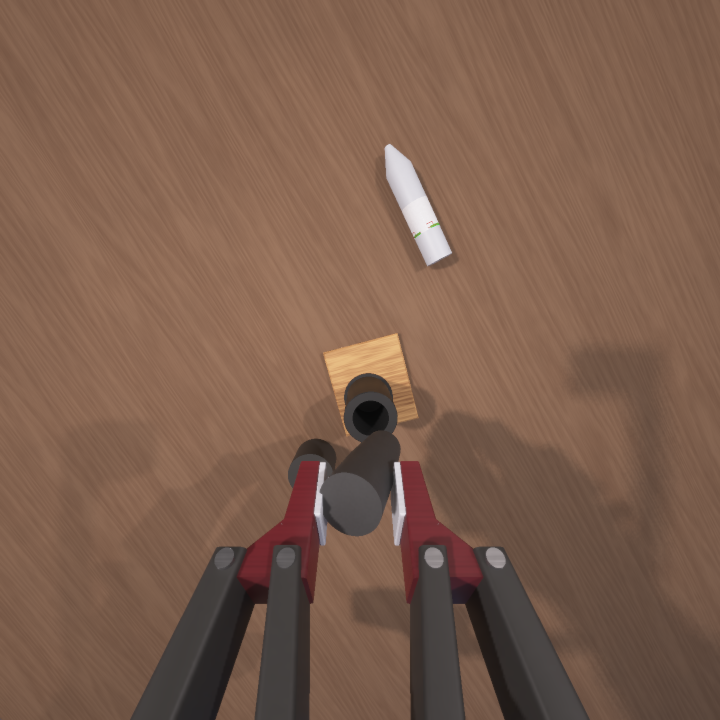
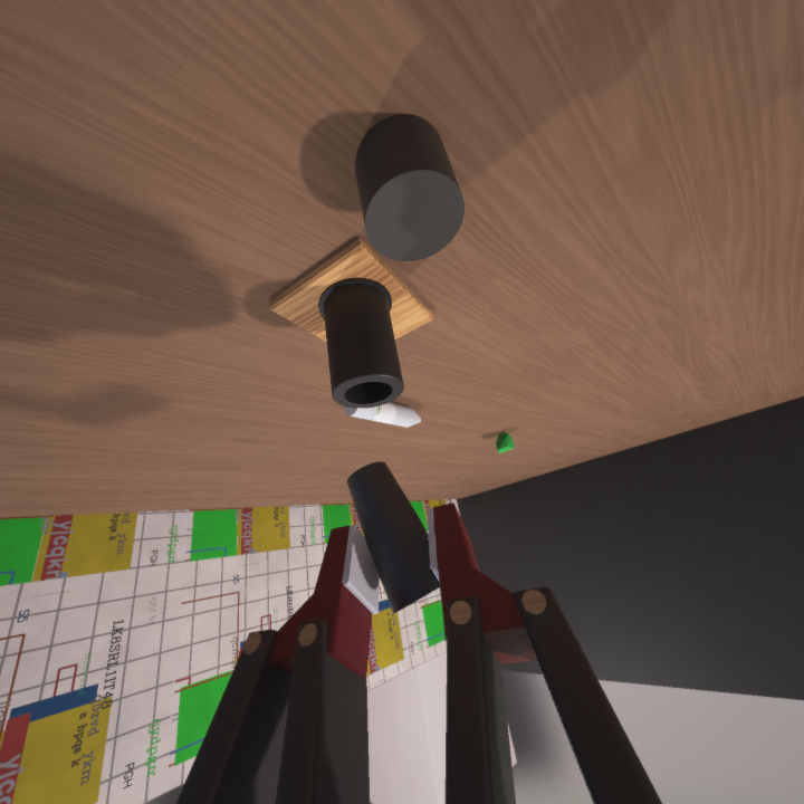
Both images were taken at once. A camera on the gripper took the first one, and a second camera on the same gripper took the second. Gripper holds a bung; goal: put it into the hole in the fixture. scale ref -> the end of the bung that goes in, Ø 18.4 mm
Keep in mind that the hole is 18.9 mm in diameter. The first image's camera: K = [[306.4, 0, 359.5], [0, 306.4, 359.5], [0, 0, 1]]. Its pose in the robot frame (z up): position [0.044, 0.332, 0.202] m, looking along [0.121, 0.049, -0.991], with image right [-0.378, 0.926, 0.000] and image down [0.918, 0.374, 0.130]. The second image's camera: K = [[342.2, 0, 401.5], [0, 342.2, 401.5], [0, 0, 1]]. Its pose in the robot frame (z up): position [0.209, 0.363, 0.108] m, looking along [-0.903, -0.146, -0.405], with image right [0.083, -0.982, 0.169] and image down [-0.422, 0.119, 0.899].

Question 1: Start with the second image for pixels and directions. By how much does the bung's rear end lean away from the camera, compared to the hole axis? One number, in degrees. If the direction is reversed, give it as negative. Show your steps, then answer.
If it were straight, the bung would be seen about 77° from end-on
It's seen about 71° from end-on
Its rear end leans 77 - 71 = 6° closer to the camera, so its tip points farther from the camera
Answer: -6
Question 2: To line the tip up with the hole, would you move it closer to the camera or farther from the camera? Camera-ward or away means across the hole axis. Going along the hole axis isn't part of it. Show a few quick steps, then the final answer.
The second image: tip at (366, 473), hole at (368, 393)
The first image: tip at (383, 447), hole at (370, 418)
Let g be the gap along the axis, d the offset away from the second image's camera, and s the offset to the right in the second image
s ≈ -4.7 mm
In the second image it looks 27.3 mm out along the axis: 0.9 g + 0.44 d + 0.01 s = 27.3
In the first image it looks 12.4 mm out along the axis: 0.32 g - 0.85 d - 0.42 s = 12.4
Solving: g = 30.7 mm, d = -0.7 mm
Answer: farther
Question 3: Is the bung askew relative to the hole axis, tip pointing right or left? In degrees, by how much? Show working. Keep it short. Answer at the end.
Tip at (366, 473)
30 mm back along its center line: (405, 557)
If it were straight, that would be at (379, 567)
The difference has a component of 27.8 px right
At about 3.24 px/mm, that's 27.8 / 3.24 = 8.6 mm
Its rear end leans asin(8.6 / 30) = 17° that way, so its tip points left
Answer: left, 17°
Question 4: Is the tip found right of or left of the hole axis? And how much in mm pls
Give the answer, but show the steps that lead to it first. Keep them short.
Tip at (366, 473), hole at (368, 393)
Gap along the axis ≈ 30.9 mm
Pushed straight in, it lands at (356, 394)
Its miss has a component of 12.2 px left
Scale that way ≈ 2.61 px/mm
Offset = 12.2 / 2.61 = 4.7 mm
Answer: left, 4.7 mm
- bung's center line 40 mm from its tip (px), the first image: (351, 501)
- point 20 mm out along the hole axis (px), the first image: (372, 432)
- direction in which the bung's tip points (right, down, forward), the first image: [0.31, -0.13, 0.94]
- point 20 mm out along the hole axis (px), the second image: (375, 442)
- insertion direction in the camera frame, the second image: [-0.17, -0.90, 0.40]
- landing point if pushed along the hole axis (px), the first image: (378, 422)
